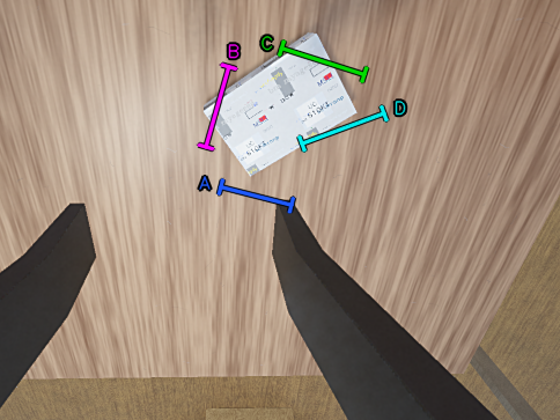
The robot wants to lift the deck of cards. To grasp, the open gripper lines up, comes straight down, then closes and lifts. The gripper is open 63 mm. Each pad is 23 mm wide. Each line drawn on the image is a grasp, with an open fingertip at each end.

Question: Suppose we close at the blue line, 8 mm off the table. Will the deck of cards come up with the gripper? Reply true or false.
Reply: false
